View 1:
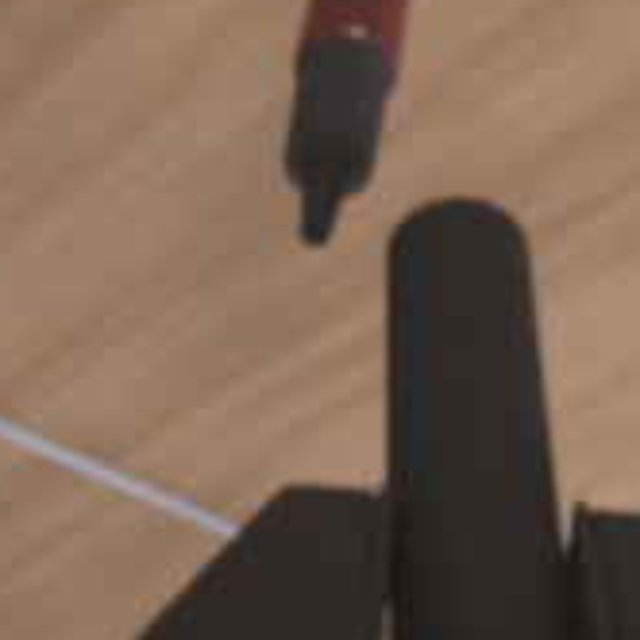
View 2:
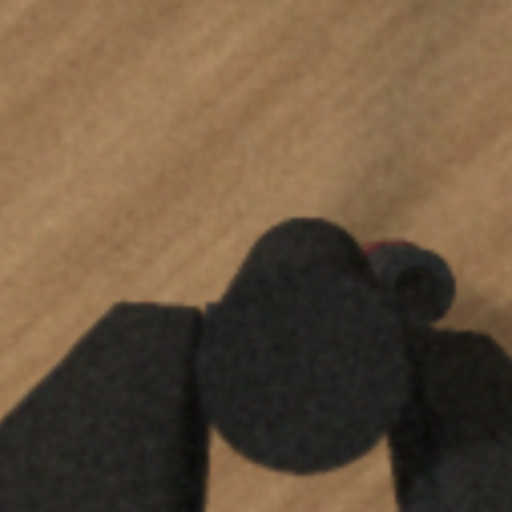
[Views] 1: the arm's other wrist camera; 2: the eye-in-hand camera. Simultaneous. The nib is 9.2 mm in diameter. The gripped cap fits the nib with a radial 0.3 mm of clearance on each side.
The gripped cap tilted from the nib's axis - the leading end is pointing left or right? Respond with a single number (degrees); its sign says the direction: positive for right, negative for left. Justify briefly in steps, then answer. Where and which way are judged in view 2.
Leading end at [306, 280]
50 mm back along its center line: [303, 351]
If it were straight, that would be at [375, 290]
The difference has a component of 71.8 px left
At about 15.84 px/mm, that's 71.8 / 15.84 = 4.5 mm
Its back end leans asin(4.5 / 50) = 5° that way, so its leading end points right
Final answer: 5
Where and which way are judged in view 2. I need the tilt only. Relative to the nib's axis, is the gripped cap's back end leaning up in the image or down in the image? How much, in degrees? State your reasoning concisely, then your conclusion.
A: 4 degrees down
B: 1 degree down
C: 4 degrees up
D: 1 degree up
Leading end at [306, 280]
50 mm back along its center line: [303, 351]
If it were straight, that would be at [375, 290]
The difference has a component of 61.6 px down in the image
At about 15.91 px/mm, that's 61.6 / 15.91 = 3.9 mm
Its back end leans asin(3.9 / 50) = 4° that way, so its leading end points up in the image
Final answer: A
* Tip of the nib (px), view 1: [315, 235]
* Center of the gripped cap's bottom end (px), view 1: [457, 254]
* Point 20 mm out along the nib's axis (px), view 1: [284, 403]
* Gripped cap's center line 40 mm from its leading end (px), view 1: [479, 611]
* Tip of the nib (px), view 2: [431, 289]
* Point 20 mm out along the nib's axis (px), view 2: [472, 293]
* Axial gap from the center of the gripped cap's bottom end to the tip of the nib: 0.9 mm
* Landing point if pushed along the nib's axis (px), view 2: [305, 280]
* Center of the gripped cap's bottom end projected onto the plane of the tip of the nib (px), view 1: [457, 247]
